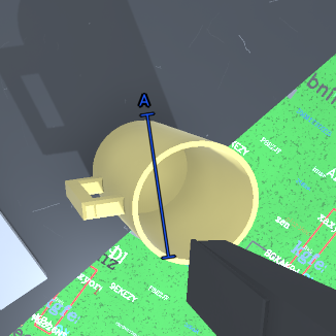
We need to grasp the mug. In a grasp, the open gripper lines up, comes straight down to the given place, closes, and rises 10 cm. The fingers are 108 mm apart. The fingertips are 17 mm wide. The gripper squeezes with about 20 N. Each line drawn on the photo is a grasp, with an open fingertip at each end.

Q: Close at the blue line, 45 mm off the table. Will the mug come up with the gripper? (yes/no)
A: yes
